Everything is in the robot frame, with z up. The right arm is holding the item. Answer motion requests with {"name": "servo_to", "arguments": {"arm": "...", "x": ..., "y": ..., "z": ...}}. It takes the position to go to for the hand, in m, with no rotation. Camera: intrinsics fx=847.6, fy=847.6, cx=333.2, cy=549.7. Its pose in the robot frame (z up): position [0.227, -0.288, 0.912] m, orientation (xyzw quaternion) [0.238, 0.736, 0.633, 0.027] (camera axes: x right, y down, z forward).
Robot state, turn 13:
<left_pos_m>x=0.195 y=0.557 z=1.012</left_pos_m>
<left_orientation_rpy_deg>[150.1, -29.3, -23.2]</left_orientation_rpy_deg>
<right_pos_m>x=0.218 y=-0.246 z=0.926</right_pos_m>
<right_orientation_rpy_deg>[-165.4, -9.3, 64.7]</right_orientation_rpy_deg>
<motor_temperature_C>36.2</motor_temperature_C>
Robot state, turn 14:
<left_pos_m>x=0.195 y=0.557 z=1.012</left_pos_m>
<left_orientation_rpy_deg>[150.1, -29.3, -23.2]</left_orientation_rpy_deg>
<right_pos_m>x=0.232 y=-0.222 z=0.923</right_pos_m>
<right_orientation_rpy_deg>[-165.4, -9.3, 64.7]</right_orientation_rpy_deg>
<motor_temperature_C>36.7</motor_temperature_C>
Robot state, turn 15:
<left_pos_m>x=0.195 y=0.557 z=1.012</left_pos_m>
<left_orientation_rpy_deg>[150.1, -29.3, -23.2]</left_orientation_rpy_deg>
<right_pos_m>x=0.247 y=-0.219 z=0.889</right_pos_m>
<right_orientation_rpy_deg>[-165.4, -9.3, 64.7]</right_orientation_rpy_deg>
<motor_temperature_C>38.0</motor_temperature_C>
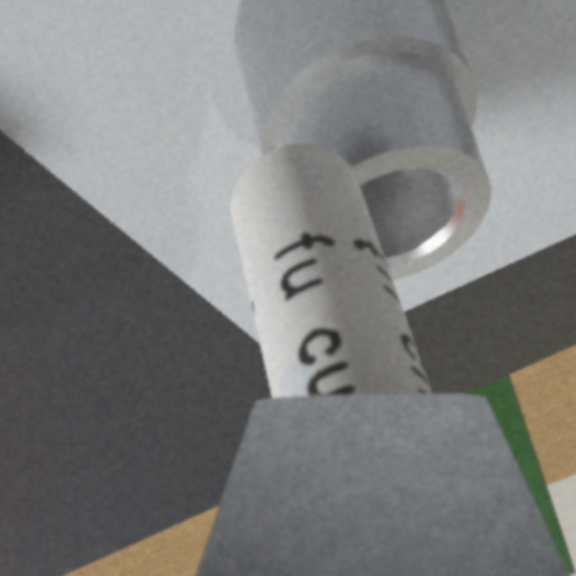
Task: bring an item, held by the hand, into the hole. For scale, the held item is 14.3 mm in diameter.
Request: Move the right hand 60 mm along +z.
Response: {"name": "servo_to", "arguments": {"arm": "right", "x": 0.247, "y": -0.219, "z": 0.949}}
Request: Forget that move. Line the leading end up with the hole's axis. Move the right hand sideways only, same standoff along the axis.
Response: {"name": "servo_to", "arguments": {"arm": "right", "x": 0.240, "y": -0.204, "z": 0.891}}
